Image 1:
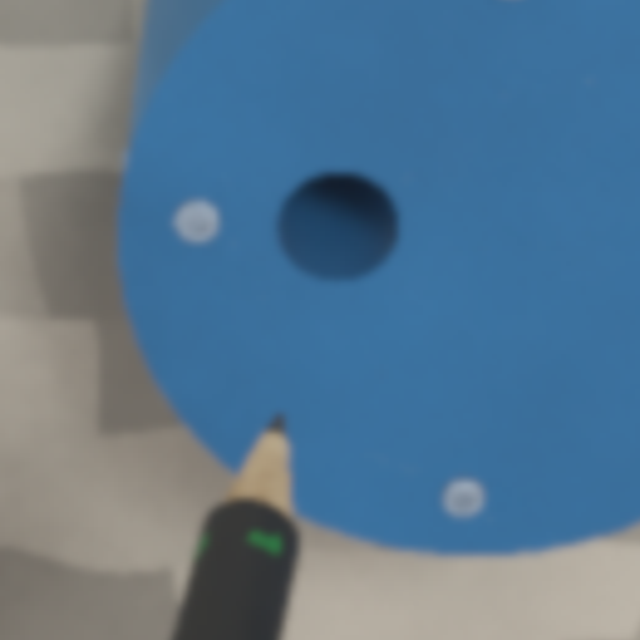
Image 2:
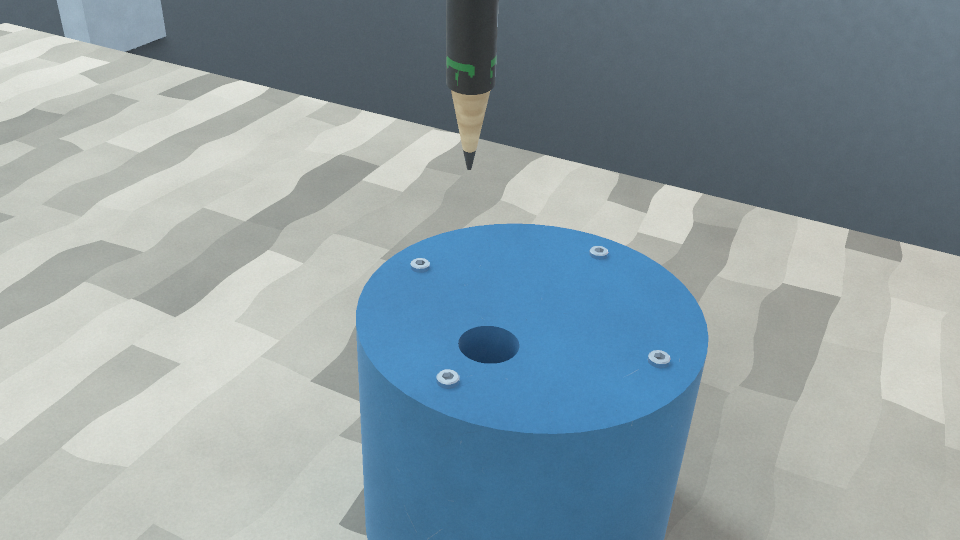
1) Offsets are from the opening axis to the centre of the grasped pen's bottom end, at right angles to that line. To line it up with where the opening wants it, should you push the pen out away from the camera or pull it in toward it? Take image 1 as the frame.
Push out
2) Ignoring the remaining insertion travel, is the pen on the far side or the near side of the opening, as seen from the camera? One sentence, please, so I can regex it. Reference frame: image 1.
It is on the near side.
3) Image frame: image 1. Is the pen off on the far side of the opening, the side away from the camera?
No
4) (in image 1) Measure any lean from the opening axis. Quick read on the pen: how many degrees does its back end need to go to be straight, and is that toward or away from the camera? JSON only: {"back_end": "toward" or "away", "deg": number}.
{"back_end": "toward", "deg": 3}
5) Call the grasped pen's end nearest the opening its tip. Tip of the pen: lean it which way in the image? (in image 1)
Left
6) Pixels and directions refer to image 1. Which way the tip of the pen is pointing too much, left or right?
It points too much to the right.
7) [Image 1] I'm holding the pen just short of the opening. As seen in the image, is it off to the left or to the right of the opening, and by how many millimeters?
To the left, 5.9 mm
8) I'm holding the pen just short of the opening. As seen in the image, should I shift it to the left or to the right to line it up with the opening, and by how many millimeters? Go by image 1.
To the right, 5.9 mm
